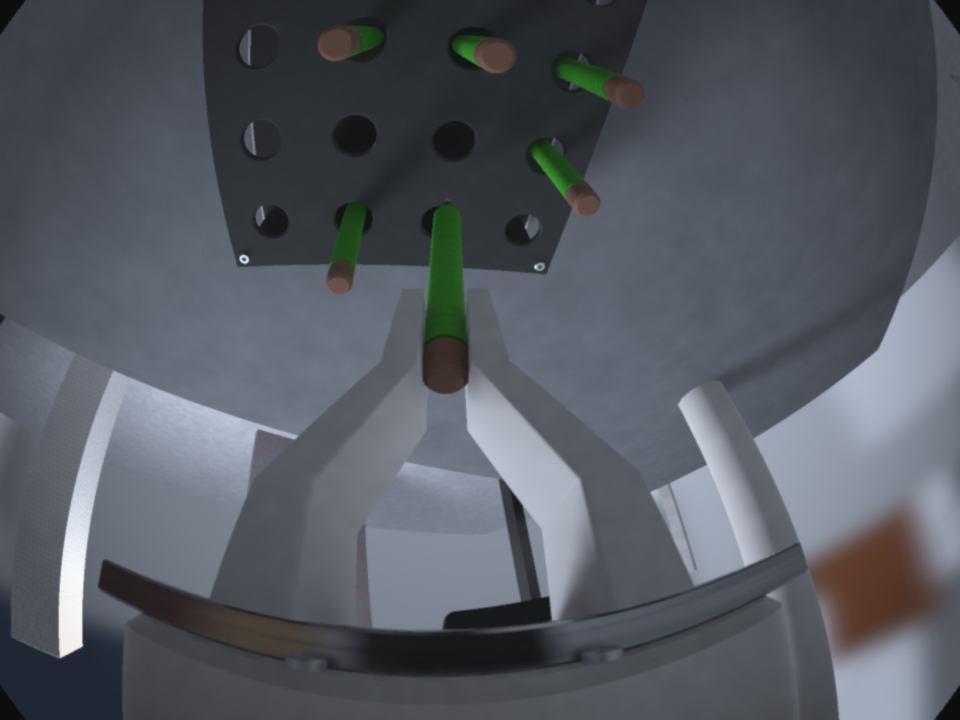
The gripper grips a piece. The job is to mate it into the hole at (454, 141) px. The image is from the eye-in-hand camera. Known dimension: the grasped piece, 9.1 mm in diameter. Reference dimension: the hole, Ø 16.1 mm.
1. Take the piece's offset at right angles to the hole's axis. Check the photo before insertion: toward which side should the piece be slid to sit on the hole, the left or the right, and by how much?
The right, 7.5 mm
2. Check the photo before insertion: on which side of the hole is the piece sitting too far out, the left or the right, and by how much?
The left, 7.5 mm
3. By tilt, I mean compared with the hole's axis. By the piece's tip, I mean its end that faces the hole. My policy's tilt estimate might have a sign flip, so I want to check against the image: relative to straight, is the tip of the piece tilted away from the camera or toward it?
The tip is tilted away from the camera.
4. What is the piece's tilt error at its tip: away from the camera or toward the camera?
The tip is off by 5° away from the camera.
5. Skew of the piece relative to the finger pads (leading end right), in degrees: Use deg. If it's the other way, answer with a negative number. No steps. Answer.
0
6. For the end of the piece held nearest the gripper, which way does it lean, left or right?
left
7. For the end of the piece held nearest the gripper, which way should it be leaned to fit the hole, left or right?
right
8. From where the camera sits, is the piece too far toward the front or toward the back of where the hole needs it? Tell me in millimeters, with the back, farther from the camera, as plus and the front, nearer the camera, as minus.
+20.2 mm
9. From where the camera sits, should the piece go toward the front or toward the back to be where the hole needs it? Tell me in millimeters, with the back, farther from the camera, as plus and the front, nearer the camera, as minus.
-20.2 mm
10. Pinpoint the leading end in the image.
(447, 199)
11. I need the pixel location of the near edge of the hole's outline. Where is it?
(450, 122)
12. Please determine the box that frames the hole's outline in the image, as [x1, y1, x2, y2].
[432, 121, 476, 160]
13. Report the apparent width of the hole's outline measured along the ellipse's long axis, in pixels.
43
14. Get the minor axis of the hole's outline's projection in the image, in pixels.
39
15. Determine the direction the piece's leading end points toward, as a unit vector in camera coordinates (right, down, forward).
[-0.07, -0.74, 0.67]
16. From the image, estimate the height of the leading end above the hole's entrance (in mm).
8.1
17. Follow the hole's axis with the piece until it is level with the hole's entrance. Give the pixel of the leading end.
(445, 190)
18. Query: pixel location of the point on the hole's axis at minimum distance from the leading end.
(456, 147)
